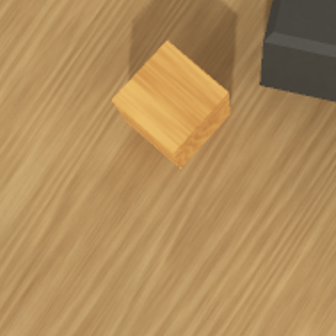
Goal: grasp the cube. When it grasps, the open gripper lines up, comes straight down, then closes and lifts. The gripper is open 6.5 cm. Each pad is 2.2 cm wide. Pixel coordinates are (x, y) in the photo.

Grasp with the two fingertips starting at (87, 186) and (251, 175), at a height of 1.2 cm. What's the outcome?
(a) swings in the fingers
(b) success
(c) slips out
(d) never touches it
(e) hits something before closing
c
